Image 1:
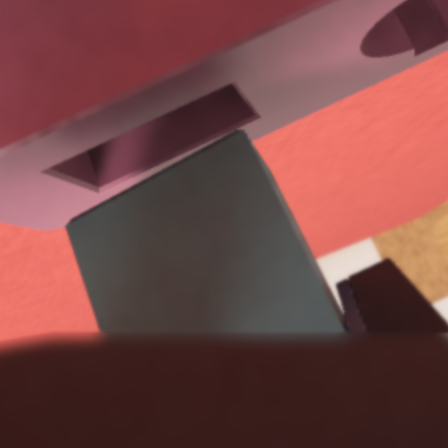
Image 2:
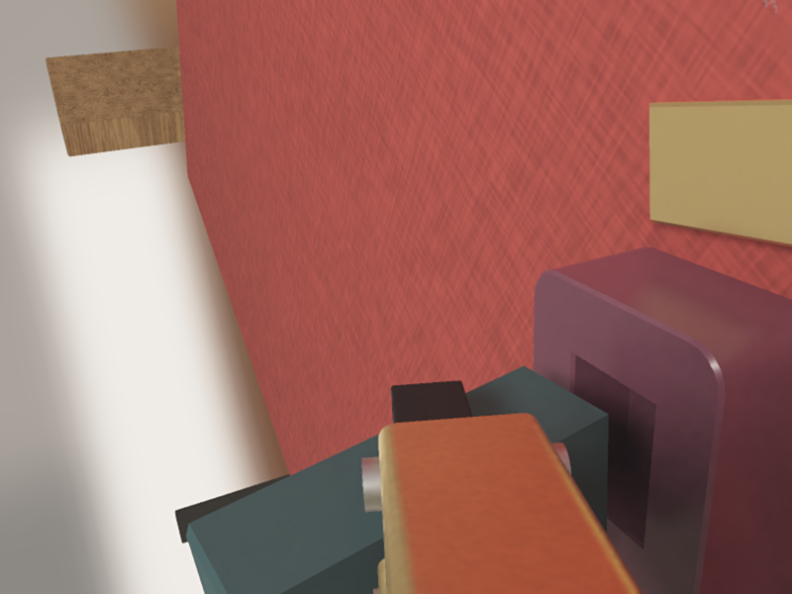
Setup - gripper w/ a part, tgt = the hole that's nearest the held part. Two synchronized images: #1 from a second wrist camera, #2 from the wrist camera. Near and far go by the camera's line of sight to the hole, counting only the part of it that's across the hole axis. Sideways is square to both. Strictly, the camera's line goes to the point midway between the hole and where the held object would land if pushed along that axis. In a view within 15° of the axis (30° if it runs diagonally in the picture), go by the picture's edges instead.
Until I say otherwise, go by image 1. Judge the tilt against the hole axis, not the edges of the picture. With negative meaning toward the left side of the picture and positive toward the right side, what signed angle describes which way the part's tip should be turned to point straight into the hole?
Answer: +2.5°
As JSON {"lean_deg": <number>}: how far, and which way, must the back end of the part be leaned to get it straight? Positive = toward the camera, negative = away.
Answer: {"lean_deg": -7.9}
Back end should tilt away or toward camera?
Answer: away
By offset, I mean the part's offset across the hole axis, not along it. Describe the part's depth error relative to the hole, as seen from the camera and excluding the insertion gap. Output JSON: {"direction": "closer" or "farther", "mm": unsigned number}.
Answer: {"direction": "farther", "mm": 1.5}
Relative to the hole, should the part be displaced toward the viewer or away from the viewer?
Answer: Toward the viewer
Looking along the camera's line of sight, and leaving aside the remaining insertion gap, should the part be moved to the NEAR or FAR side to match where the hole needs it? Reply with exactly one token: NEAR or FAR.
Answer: NEAR
